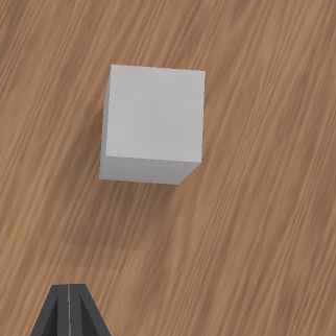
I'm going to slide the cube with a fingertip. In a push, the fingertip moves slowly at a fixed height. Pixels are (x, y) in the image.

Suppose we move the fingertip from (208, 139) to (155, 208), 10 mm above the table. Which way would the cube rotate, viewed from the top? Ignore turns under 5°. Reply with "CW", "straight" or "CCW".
CW
